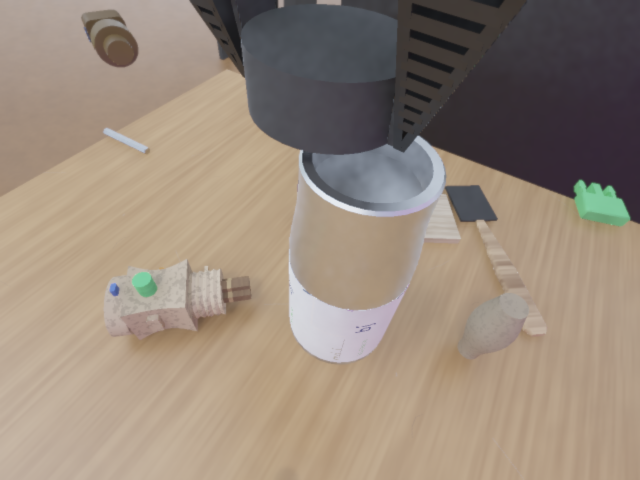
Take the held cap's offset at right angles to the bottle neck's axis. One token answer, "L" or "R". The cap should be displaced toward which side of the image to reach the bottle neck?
R
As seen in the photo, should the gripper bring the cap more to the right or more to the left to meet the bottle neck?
It should bring it more to the right.
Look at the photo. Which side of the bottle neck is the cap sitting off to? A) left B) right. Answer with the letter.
A
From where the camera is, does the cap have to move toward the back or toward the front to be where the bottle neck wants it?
front
